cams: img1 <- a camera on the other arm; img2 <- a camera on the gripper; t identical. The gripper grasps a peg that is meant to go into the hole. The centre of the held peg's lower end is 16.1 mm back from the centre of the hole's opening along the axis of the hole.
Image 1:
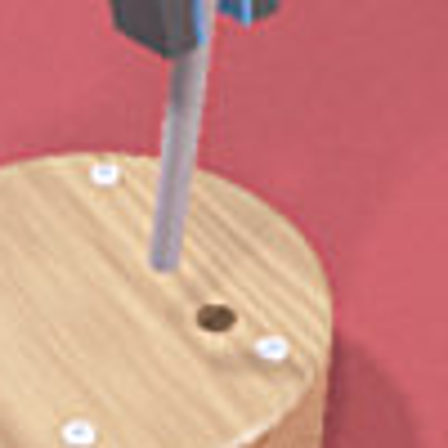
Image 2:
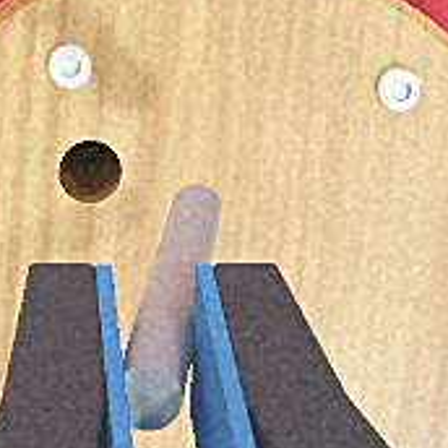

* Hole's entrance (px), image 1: [215, 318]
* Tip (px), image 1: [163, 263]
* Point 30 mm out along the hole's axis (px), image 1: [222, 169]
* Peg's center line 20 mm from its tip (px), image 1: [178, 150]
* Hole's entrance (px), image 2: [90, 172]
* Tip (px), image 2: [196, 208]
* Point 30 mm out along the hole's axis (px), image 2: [102, 229]
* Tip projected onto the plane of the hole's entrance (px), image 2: [182, 179]
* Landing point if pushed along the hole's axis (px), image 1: [162, 340]

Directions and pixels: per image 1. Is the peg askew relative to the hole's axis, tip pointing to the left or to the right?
Left

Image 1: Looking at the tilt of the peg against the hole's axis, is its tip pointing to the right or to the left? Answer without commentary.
Left

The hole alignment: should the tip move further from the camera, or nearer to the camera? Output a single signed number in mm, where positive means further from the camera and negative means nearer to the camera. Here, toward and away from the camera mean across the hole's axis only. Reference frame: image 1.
5.4

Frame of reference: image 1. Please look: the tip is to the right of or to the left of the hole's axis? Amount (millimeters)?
8.3 mm left

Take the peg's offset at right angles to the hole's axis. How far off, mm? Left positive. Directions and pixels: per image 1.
8.3 mm

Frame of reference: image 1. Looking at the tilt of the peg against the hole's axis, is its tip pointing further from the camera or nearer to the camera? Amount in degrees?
7.2 deg nearer

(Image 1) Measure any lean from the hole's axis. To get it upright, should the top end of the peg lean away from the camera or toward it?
toward
